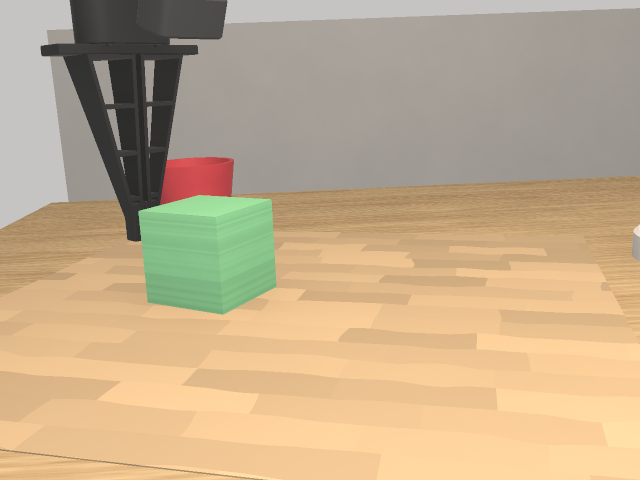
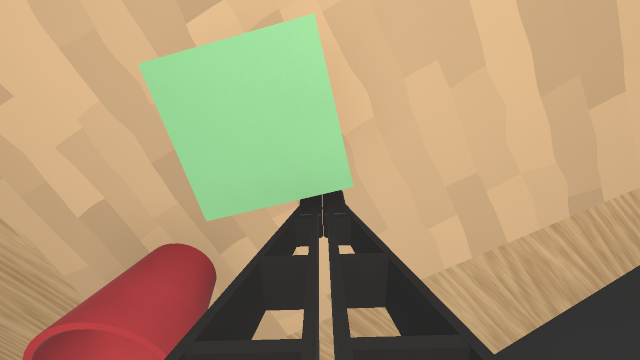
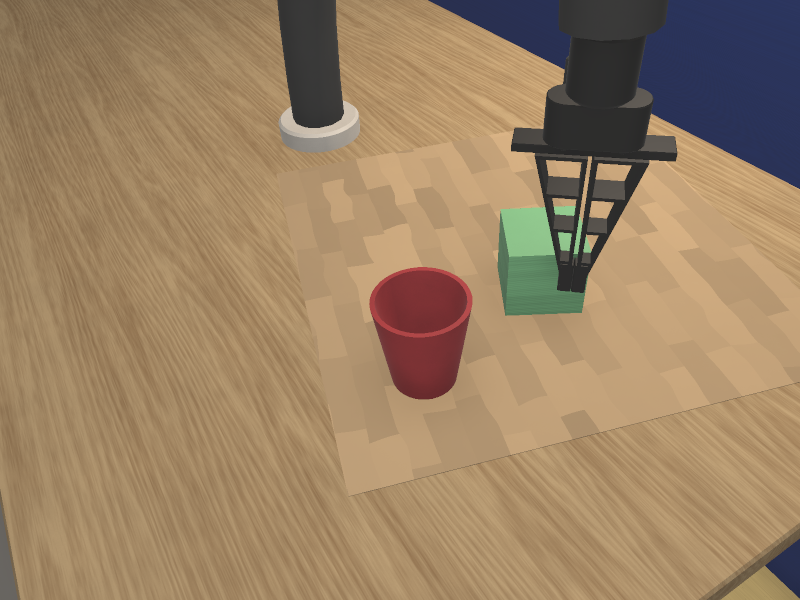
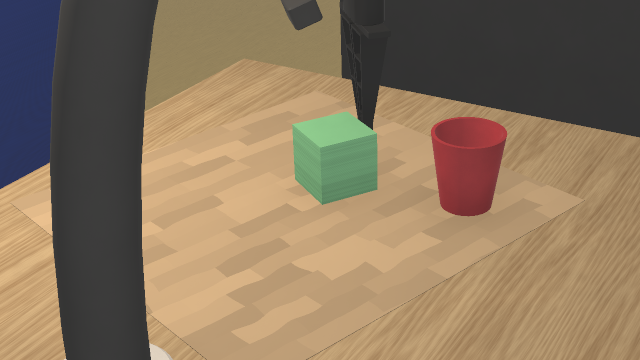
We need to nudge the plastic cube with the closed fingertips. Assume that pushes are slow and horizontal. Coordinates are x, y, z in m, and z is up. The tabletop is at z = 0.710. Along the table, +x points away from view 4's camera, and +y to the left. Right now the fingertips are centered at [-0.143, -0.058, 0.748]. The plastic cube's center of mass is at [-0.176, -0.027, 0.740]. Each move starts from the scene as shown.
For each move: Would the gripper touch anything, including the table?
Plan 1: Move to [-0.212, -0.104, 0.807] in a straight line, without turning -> No
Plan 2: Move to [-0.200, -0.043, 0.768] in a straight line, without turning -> Yes
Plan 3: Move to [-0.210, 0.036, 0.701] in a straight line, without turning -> Yes
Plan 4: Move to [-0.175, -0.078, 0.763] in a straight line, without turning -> No
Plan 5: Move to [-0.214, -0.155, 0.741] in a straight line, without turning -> Yes
